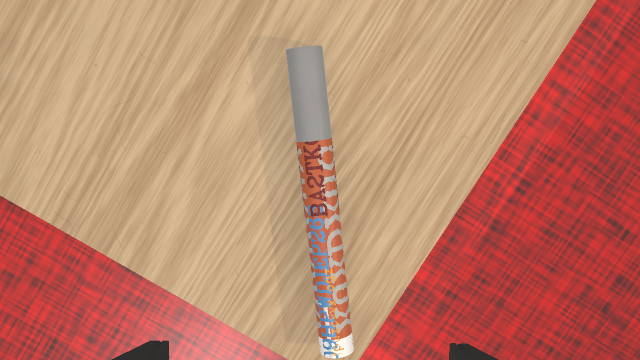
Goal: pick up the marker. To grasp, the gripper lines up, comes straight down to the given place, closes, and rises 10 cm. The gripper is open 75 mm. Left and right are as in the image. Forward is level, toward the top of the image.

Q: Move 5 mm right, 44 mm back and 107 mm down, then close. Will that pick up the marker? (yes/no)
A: yes

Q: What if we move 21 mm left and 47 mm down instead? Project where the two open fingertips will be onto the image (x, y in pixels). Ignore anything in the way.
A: (144, 290) and (358, 292)

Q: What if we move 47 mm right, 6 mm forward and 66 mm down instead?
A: (336, 257) and (530, 259)

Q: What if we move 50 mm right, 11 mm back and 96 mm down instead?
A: (340, 274) and (509, 276)

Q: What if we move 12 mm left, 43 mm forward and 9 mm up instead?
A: (100, 195) and (412, 200)

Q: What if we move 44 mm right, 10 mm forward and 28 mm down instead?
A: (330, 278) and (566, 280)

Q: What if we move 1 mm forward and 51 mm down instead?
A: (205, 282) and (414, 285)

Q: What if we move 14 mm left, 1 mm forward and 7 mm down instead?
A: (126, 333) and (394, 336)

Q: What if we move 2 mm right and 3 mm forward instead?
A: (176, 338) and (456, 341)
